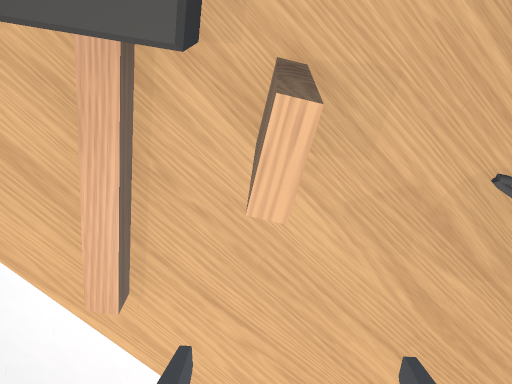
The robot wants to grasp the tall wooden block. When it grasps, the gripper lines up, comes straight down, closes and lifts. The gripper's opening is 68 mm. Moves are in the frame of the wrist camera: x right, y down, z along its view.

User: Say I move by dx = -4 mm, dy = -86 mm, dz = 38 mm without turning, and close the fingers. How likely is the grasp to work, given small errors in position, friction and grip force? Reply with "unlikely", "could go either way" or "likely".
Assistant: likely

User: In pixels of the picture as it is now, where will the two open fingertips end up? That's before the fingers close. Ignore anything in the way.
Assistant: [195, 114] and [358, 119]
